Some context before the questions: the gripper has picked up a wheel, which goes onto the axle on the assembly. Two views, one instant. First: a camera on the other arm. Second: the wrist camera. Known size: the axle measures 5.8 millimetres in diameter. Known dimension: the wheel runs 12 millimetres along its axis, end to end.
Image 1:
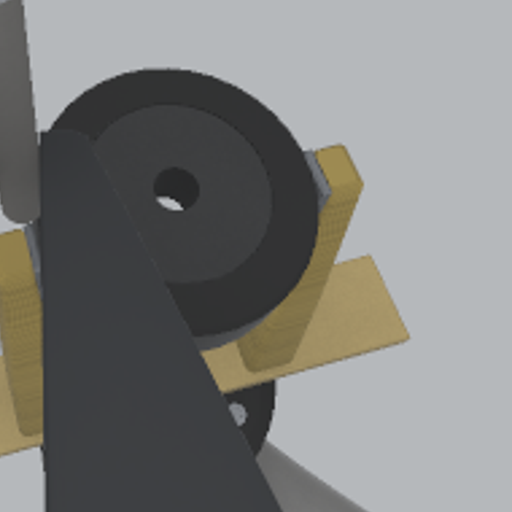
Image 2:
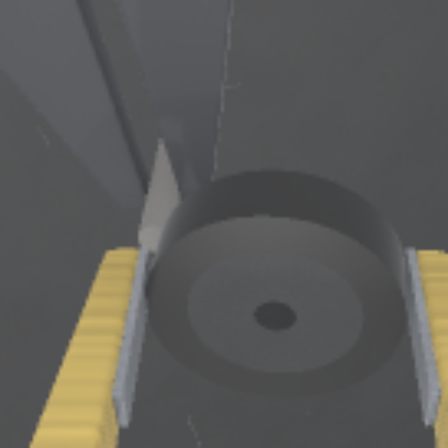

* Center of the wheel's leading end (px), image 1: (176, 188)
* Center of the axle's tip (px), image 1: (22, 203)
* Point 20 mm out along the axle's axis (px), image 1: (30, 252)
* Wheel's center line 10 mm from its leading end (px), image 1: (165, 213)
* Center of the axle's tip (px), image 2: (154, 239)
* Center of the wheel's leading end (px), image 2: (281, 266)
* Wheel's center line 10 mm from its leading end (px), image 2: (276, 309)
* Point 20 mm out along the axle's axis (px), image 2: (137, 323)
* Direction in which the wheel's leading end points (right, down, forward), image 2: [0.06, -0.69, 0.72]
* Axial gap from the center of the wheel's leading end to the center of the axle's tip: 6.9 mm
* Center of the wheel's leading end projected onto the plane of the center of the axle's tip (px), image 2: (282, 238)
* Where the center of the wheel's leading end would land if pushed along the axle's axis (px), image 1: (181, 168)
